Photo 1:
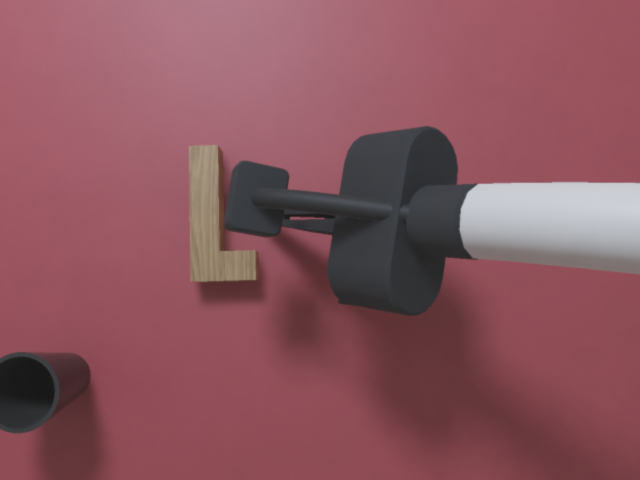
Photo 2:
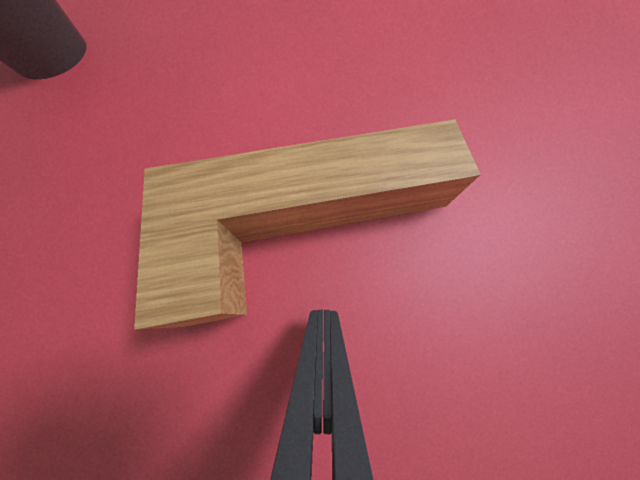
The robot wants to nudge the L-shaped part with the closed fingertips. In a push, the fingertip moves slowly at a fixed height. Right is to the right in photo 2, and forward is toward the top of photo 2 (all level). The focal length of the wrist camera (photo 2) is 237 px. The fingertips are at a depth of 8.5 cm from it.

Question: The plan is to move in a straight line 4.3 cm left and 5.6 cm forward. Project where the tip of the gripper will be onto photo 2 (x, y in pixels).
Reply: (223, 181)

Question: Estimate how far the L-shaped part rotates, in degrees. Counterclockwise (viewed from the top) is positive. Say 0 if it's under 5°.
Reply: -21
